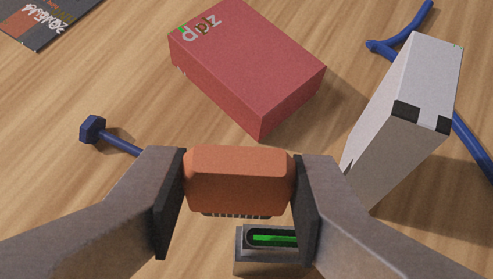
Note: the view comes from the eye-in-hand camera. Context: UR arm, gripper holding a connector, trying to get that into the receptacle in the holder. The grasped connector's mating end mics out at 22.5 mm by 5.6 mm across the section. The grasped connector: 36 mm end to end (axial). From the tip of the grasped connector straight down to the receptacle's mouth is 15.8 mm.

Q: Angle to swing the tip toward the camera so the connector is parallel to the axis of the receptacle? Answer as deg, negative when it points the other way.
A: +1.9
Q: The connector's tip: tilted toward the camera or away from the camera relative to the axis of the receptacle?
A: away
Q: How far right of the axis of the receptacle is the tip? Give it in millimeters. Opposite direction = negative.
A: -16.0
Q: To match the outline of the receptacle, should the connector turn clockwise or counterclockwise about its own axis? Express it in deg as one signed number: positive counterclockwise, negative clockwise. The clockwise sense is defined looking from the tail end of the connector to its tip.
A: +0.8
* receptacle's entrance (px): (280, 237)
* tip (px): (236, 209)
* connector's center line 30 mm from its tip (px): (239, 169)
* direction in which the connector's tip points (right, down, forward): [-0.04, 0.45, 0.89]
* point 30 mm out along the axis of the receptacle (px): (297, 208)
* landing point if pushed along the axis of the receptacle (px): (234, 224)
